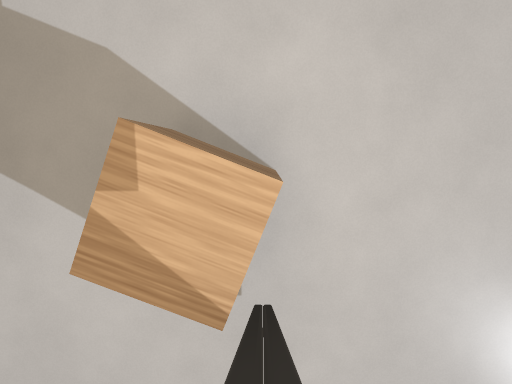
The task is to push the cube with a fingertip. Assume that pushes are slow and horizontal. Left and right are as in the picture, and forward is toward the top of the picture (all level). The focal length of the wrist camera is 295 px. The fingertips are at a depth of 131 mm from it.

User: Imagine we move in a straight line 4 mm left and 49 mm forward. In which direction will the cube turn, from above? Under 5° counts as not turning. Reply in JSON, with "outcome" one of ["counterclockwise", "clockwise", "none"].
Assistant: {"outcome": "counterclockwise"}
